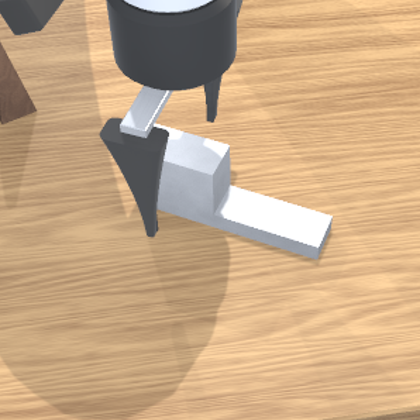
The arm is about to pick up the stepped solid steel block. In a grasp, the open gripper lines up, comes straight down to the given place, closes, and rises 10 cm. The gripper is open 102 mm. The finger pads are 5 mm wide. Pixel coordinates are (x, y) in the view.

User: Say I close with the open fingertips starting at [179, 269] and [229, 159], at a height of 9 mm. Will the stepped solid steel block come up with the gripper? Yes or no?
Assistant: Yes
